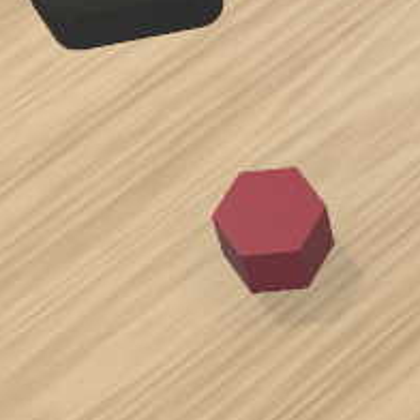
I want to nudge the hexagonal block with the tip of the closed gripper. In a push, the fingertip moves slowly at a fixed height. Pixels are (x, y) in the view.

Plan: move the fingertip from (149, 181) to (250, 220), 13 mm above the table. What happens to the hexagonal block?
It slides along with almost no turn.
